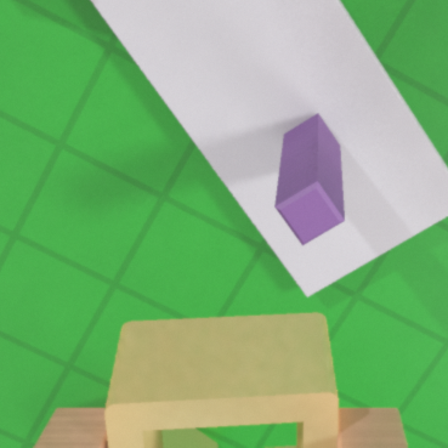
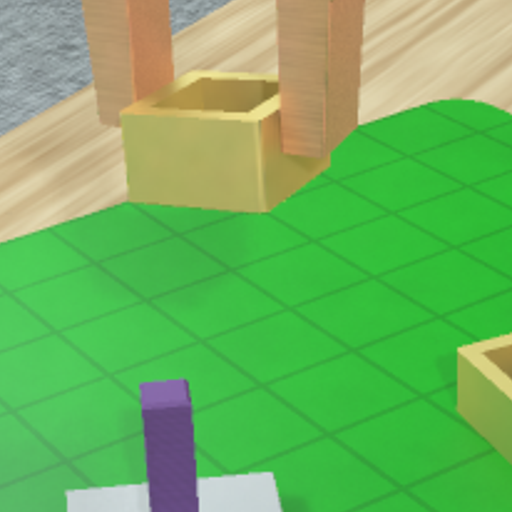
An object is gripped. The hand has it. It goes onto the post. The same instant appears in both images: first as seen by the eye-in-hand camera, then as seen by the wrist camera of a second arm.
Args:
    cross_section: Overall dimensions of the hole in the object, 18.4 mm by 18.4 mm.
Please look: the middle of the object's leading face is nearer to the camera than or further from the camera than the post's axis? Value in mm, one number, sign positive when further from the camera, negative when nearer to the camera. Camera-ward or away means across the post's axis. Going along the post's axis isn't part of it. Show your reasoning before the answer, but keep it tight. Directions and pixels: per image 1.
Image 1: leading end at (228, 397), post at (309, 215)
Image 2: leading end at (230, 183), post at (165, 391)
Let g be the gap along the axis, d the offset away from image 1's camera, and s the offset to the right in image 1
s ≈ -9.5 mm
In image 1 it looks 24.7 mm out along the axis: 0.41 g + 0.91 d + 0.07 s = 24.7
In image 2 it looks 34.4 mm out along the axis: 0.85 g + 0.41 d + 0.31 s = 34.4
Solving: g = 39.0 mm, d = 10.3 mm
Answer: +10.3
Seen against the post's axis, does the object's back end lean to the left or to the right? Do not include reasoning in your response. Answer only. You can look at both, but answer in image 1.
Right
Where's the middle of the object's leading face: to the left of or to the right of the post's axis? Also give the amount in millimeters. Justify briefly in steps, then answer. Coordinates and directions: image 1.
Leading end at (228, 397), post at (309, 215)
Gap along the axis ≈ 38.7 mm
Pushed straight on, it lands at (250, 265)
Its miss has a component of 54.1 px to the left
Scale that way ≈ 5.71 px/mm
Offset = 54.1 / 5.71 = 9.5 mm
Answer: Left, 9.5 mm
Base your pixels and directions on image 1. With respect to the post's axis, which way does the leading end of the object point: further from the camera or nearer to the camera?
Nearer
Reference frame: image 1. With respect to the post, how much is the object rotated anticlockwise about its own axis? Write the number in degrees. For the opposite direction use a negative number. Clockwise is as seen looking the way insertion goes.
-33
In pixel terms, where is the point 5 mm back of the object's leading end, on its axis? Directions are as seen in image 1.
(227, 423)
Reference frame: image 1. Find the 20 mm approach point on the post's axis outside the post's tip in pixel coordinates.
(308, 269)
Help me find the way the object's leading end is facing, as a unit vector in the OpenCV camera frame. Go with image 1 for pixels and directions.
[-0.08, -0.39, 0.92]
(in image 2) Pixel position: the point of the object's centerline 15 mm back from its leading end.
(223, 98)
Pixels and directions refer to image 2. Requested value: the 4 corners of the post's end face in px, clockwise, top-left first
(143, 382), (183, 378), (187, 399), (146, 403)
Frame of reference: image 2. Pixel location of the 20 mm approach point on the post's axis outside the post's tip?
(157, 293)
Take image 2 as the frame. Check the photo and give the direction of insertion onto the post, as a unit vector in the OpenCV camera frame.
[0.08, 0.87, 0.49]
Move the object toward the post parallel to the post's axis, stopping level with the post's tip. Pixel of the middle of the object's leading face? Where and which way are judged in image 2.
(240, 377)
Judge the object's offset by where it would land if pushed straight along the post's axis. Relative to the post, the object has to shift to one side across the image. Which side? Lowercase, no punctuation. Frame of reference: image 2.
left
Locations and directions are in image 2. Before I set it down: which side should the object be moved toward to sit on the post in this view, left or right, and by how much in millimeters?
Left, 13.9 millimeters
